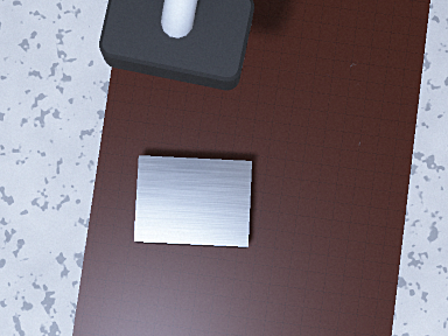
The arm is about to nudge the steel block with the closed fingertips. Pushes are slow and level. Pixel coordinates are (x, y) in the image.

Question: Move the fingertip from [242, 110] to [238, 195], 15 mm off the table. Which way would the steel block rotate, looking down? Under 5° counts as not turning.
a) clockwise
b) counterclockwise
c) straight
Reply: a

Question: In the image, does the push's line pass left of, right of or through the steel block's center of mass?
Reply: Right of it

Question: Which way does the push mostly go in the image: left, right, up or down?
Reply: down
